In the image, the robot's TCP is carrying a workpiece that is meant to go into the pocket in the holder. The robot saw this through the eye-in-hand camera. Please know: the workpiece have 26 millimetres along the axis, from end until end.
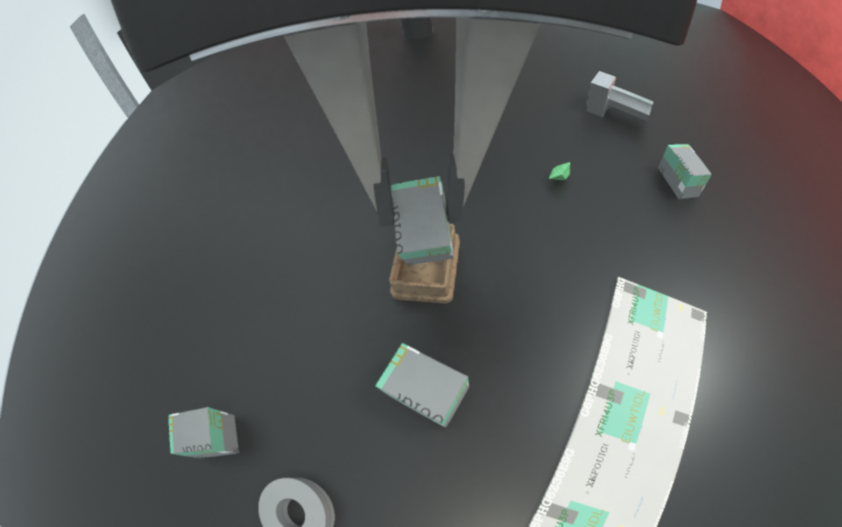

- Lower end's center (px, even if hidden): (427, 230)
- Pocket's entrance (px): (423, 252)
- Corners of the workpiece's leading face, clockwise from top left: (403, 205), (444, 198), (453, 258), (409, 264)
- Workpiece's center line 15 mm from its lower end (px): (422, 221)
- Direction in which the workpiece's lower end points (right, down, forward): [0.16, 0.20, 0.97]
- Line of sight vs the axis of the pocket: 35.0 degrees
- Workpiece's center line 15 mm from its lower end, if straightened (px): (423, 211)
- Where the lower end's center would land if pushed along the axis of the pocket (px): (431, 249)
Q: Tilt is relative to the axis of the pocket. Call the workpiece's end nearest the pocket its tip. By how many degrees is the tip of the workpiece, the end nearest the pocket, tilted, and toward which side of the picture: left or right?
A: 4.8° to the right
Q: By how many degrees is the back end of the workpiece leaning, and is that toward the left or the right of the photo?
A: 4.8°, toward the left.
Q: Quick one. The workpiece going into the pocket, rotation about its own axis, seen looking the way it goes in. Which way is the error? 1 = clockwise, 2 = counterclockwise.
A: 2
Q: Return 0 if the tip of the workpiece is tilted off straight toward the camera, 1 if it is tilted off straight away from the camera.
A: 1
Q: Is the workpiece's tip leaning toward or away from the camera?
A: It's leaning away from the camera.
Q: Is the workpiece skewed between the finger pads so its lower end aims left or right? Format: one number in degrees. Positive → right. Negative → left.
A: 9.0
